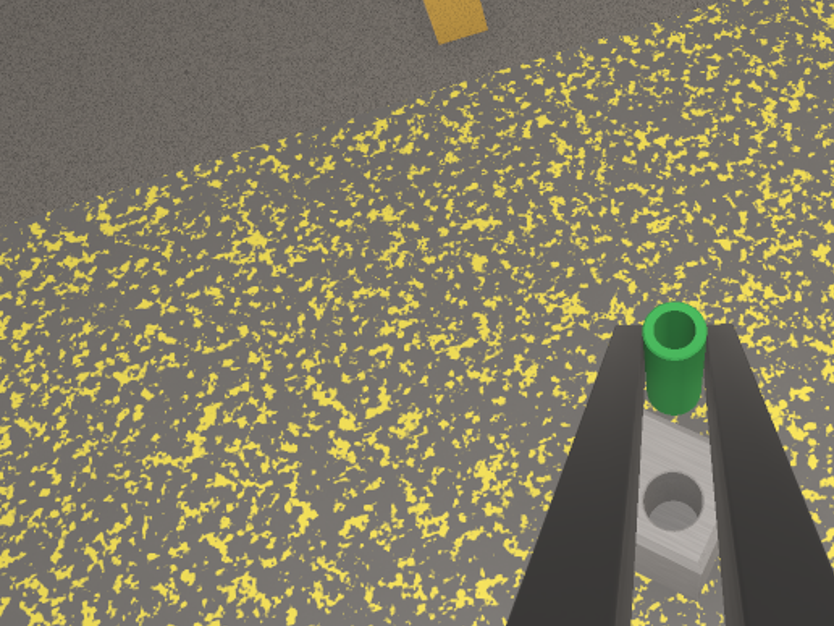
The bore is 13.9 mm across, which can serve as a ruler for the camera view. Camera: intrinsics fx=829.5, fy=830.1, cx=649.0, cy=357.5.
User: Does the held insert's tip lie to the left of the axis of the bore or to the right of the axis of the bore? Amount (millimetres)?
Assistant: right, 0.3 mm
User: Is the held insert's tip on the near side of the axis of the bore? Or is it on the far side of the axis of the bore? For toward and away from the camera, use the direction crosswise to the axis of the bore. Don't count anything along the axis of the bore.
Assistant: far side
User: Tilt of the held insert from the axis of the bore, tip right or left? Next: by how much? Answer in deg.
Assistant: 0°
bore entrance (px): [673, 500]
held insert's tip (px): [673, 389]
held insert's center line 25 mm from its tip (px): [674, 338]
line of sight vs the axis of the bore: 14°
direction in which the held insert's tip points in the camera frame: [0.02, 0.38, 0.92]
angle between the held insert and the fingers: 45°
